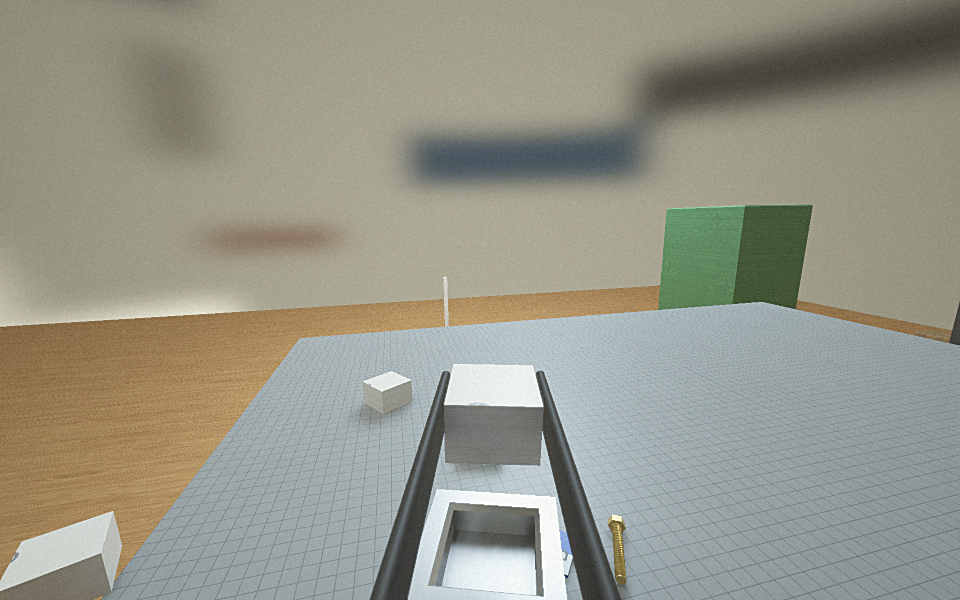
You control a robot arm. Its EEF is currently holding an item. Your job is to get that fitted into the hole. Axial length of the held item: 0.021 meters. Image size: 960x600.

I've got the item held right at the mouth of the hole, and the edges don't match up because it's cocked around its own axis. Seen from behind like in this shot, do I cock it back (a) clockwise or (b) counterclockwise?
a
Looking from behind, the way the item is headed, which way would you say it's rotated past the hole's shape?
Counterclockwise.
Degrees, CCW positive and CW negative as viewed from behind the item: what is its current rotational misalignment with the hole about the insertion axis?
5°
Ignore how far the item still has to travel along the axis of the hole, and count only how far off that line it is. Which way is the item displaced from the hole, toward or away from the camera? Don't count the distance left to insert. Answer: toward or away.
away
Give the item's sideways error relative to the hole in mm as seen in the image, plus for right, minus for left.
+1.3 mm
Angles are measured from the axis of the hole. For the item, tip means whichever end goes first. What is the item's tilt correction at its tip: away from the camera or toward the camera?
The tip needs 2° toward the camera.
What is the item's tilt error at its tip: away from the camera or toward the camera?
The tip is off by 2° away from the camera.
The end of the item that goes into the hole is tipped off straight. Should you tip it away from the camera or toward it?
toward
